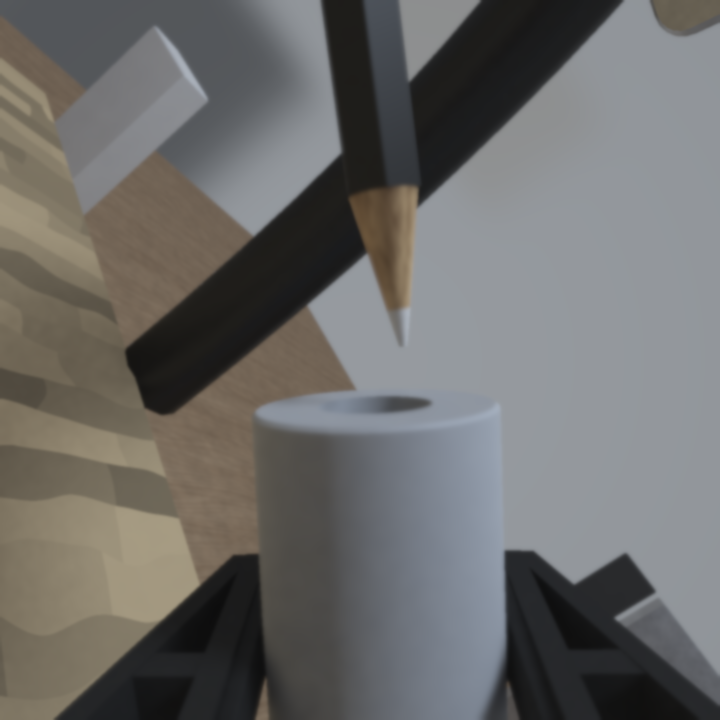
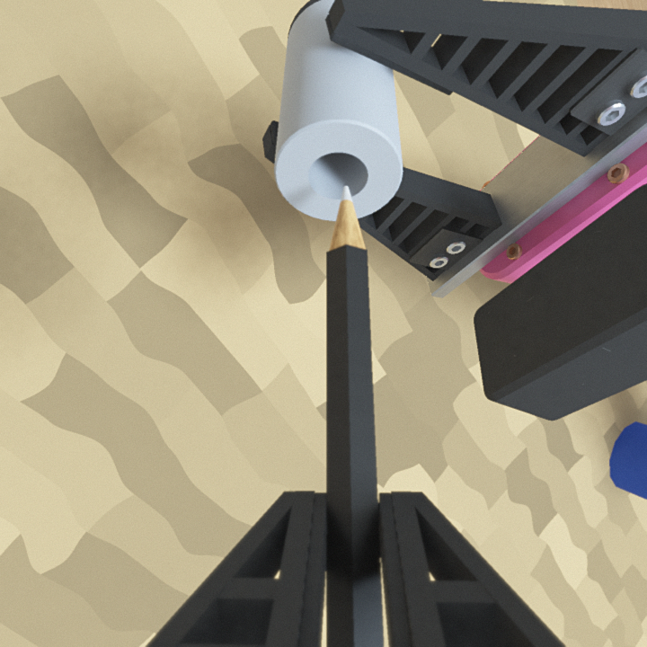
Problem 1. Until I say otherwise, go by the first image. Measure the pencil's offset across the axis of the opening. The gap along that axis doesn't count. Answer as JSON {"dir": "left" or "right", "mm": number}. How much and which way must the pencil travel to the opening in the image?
{"dir": "left", "mm": 3.1}
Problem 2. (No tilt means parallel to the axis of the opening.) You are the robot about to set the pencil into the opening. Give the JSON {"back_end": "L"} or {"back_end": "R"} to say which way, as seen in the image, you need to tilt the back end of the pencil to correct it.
{"back_end": "R"}
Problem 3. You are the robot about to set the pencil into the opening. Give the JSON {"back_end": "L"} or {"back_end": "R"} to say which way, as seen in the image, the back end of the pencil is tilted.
{"back_end": "L"}
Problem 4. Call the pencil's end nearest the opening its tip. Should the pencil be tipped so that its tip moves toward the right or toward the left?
Its tip should move toward the left.
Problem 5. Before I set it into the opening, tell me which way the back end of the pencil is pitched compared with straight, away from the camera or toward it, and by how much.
Toward the camera by 4°
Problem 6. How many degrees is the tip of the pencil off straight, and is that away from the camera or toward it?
4°, away from the camera
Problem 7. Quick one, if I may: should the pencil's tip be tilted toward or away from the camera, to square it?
Toward
